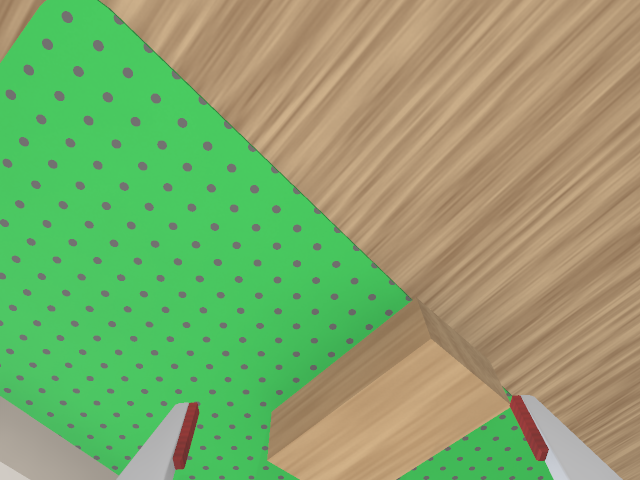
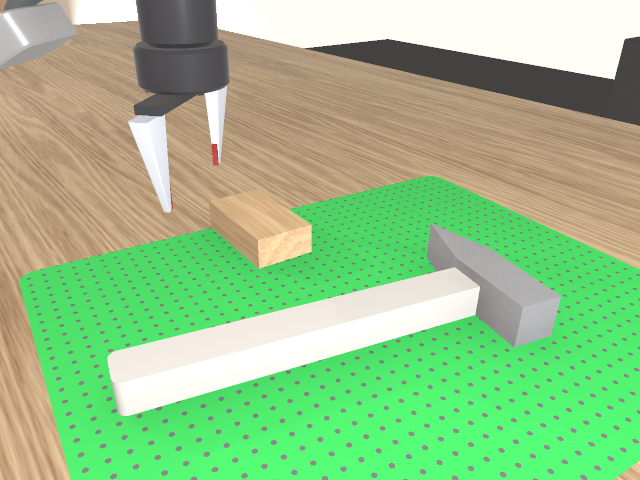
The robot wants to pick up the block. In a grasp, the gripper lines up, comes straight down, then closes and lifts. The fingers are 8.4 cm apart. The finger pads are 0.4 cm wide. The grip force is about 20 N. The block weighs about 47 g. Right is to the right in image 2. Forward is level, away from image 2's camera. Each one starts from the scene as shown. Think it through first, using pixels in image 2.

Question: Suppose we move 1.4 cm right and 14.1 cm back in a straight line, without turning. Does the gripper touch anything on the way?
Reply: Path of the gripper's tip: (195, 185) to (166, 293)
Height above the table: 4.6 cm to 4.6 cm
Nothing is in the way.
Answer: No

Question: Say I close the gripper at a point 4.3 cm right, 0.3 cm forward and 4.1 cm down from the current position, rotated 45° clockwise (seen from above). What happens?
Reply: Open fingertips: (206, 248) and (303, 221)
Their height above the table: 0.5 cm
Way in: clear.
The fingers overlap it by 1.7 cm from their tips.
Width at the pads: 4.3 cm
Once gripped, the pads press on it head-on.
Weight: about 47 g
Center of mass: (258, 225), 0.2 cm horizontally from the middle of where it's gripped
The pads can hold that.
Answer: It's held firmly, and lifts cleanly.

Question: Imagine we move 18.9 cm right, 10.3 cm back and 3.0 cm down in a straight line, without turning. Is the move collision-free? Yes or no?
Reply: Path of the gripper's tip: (195, 185) to (487, 302)
Height above the table: 4.6 cm to 1.7 cm
After 18.4 cm, a finger hits the hammer at (439, 235).
Answer: No

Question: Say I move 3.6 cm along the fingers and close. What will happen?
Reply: Open fingertips: (176, 256) and (218, 207)
Their height above the table: 1.0 cm
Way in: clear.
The fingers overlap it by 1.2 cm from their tips.
They only catch its edge, so the first finger pushes it aside.
Answer: A finger catches its edge, and pushes it aside.

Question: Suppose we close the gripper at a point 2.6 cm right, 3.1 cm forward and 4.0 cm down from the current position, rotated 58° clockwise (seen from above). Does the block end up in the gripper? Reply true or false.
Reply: Open fingertips: (187, 224) and (289, 209)
Their height above the table: 0.7 cm
Way in: clear.
The fingers overlap it by 1.6 cm from their tips.
Width at the pads: 4.5 cm
Once gripped, the pads press on it about 15° from head-on.
Weight: about 47 g
Center of mass: (258, 225), 3.1 cm horizontally from the middle of where it's gripped
The pads can hold that.
Answer: true
